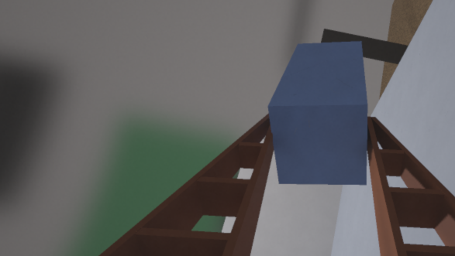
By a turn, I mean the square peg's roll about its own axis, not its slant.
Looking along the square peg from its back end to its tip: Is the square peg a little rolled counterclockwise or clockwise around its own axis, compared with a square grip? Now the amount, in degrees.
counterclockwise, 5°

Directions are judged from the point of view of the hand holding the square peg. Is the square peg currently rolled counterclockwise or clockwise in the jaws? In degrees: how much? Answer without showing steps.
counterclockwise, 5°

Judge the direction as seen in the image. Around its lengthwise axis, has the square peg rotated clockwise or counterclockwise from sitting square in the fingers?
counterclockwise

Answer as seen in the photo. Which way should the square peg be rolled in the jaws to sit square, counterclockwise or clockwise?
clockwise
